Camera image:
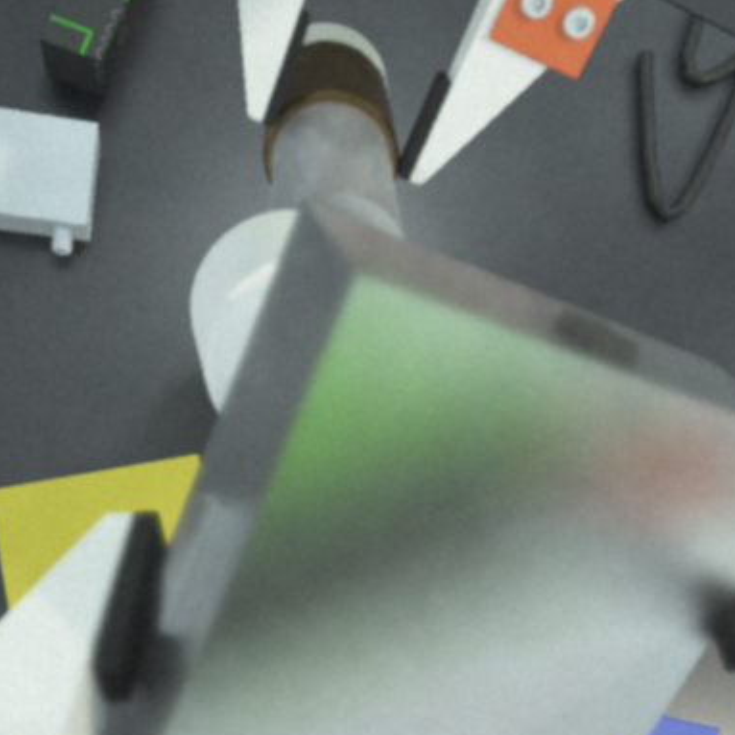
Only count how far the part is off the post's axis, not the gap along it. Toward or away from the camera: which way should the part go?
Toward the camera
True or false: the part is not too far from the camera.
False
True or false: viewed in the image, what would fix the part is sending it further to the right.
True
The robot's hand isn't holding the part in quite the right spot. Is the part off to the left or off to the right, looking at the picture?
It's off to the left.
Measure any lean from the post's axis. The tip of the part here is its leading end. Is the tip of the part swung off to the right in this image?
No.
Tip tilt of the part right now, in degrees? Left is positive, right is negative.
+10°
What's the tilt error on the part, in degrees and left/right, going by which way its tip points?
10° left
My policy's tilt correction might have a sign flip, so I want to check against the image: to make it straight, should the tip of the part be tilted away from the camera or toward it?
The tip should be tilted toward the camera.
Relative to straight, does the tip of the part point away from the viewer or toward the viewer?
away
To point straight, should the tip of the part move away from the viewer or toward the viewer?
toward
